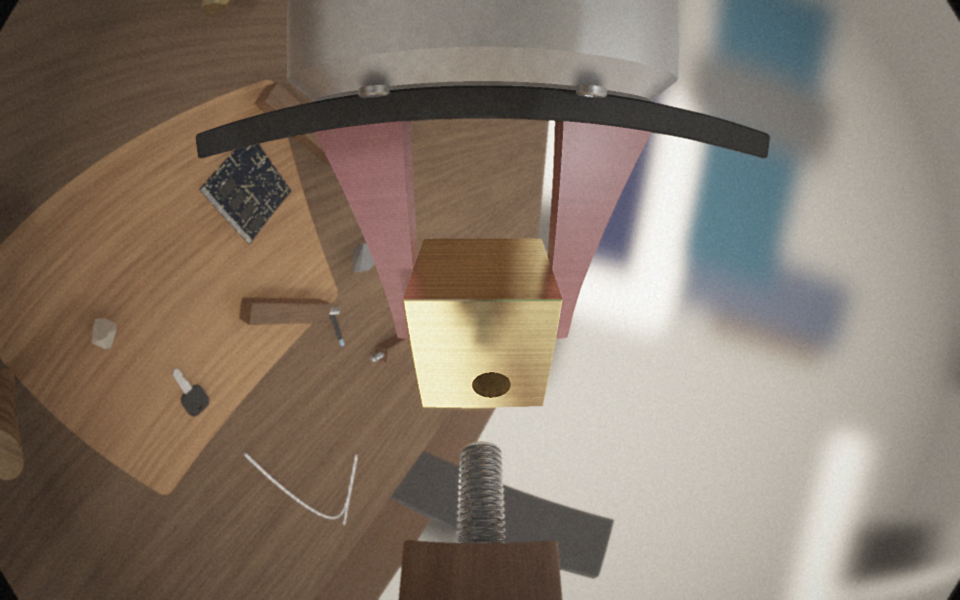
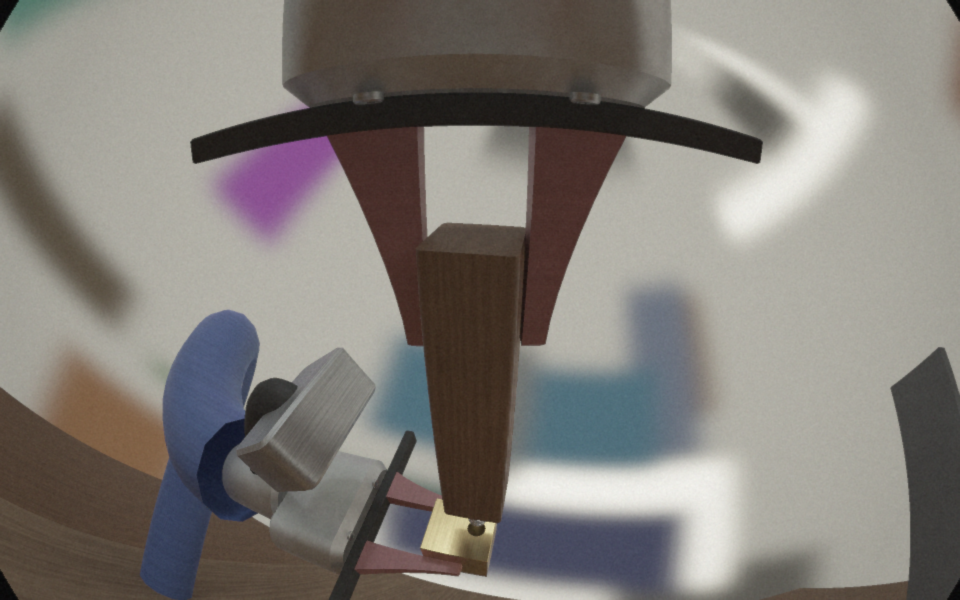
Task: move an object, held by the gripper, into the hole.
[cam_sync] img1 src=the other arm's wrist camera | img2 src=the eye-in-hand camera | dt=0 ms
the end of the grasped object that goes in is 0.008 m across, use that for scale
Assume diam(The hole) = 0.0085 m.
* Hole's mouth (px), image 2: (476, 528)
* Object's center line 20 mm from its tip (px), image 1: (480, 552)
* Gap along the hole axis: 16.0 mm

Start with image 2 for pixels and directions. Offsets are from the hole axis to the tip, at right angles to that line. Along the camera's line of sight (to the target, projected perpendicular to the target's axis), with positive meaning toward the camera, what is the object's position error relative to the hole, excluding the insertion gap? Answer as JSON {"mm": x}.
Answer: {"mm": 2.3}

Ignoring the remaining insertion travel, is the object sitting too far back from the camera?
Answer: No.
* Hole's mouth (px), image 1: (491, 385)
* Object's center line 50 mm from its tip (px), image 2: (476, 452)
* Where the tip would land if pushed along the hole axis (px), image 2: (477, 532)
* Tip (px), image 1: (481, 451)

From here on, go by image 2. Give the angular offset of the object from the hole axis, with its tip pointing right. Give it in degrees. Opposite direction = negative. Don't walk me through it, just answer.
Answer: 0
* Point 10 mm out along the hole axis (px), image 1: (492, 422)
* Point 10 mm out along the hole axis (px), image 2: (476, 519)
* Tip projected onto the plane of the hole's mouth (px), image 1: (481, 388)
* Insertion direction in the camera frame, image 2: [-0.01, 0.88, 0.47]
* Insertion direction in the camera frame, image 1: [0.00, -0.57, 0.82]
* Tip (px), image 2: (477, 518)
